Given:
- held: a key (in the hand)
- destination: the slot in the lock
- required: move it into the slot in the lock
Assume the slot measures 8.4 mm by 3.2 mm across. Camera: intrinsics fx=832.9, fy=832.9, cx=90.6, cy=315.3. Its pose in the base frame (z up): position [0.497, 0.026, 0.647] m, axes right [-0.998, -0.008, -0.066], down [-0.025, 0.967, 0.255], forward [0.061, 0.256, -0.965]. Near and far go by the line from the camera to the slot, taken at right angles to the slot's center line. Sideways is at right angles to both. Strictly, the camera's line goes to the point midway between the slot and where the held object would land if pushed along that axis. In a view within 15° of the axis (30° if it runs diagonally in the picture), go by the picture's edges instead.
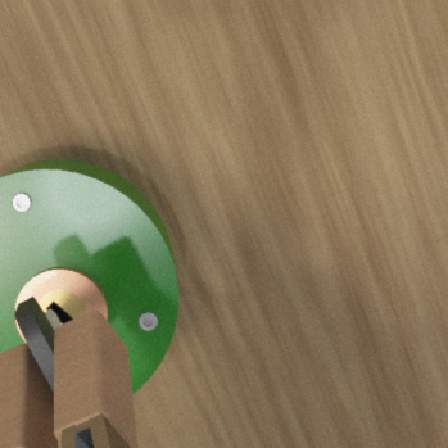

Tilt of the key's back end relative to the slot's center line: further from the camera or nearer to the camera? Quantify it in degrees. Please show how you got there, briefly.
If it were straight, the key would be seen about 16° from end-on
It's seen about 10° from end-on
Its back end leans 16 - 10 = 6° nearer to the camera, so its tip points further from the camera
So: Nearer, 6°
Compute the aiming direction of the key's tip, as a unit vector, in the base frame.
[0.10, 0.09, -0.99]
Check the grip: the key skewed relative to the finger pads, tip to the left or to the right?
Left
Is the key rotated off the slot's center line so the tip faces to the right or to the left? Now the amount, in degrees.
Left, 3°
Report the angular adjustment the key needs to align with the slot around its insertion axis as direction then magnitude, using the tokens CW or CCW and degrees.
CCW 19
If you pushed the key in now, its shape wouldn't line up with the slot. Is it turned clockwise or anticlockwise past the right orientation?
It's turned clockwise past it.
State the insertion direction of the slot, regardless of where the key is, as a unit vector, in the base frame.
[0.00, 0.00, -1.00]
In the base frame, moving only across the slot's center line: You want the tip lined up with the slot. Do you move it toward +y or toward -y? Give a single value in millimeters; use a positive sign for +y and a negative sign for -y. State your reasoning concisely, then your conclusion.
Move to the right ≈ 1.2 mm, along [-0.93, 0.37, 0.00]
Move further from the camera ≈ 0.0 mm, along [0.37, 0.93, 0.00]
y: 1.2 × 0.37 + 0.0 × 0.93 = 0.4 mm
So: 0.4
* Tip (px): (53, 320)
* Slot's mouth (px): (61, 315)
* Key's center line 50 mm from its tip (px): (50, 363)
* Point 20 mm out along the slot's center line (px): (52, 336)
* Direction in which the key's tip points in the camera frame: [-0.03, -0.17, 0.99]
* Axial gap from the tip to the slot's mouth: 7.0 mm
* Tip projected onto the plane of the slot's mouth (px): (56, 313)
